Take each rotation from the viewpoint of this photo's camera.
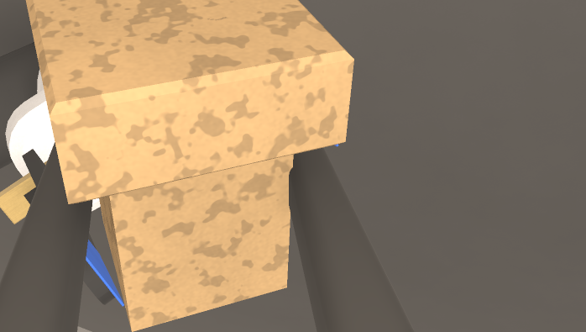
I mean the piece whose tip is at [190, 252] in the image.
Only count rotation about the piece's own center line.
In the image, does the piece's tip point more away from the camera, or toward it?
away

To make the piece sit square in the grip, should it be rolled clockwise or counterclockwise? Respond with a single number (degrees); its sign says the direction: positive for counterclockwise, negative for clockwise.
-13.6

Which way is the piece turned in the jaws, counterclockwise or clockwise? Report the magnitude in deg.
13.6° counterclockwise
